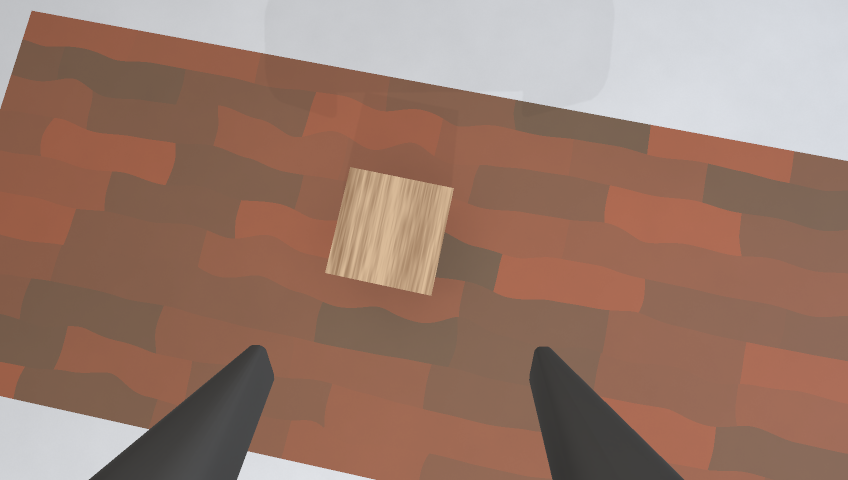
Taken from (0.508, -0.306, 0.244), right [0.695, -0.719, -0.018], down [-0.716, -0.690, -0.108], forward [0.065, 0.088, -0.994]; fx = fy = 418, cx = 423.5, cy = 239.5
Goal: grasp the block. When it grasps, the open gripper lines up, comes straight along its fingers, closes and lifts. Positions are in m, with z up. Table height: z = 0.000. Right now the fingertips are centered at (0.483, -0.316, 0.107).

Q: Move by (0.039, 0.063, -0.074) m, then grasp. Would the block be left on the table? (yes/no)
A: no

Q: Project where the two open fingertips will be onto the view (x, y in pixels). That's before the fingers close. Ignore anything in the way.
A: (295, 192) and (458, 192)

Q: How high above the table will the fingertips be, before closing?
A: 0.033 m

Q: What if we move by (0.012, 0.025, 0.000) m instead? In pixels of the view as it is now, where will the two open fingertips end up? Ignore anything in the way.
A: (243, 280) and (499, 281)

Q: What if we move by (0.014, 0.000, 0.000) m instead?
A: (300, 330) and (560, 331)

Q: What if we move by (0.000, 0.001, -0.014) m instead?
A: (282, 352) and (519, 353)

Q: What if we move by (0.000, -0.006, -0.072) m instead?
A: (334, 343) and (505, 344)
